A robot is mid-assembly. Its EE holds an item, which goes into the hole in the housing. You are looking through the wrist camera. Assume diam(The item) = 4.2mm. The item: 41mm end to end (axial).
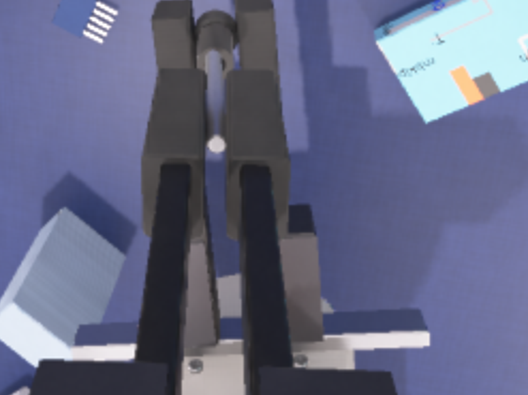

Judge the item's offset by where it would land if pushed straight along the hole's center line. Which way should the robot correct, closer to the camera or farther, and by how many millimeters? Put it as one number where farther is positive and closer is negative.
+3.6 mm
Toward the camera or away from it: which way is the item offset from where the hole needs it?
Toward
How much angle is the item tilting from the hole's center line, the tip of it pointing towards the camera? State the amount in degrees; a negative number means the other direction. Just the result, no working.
0
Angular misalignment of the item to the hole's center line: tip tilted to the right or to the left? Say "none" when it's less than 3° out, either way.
none
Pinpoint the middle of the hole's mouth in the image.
x=215, y=64
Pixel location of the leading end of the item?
x=213, y=57
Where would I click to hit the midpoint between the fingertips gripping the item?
x=216, y=103
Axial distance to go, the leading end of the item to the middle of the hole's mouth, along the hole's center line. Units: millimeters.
2.9 mm
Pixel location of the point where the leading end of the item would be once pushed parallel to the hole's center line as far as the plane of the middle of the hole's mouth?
x=213, y=52
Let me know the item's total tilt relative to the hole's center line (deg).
2
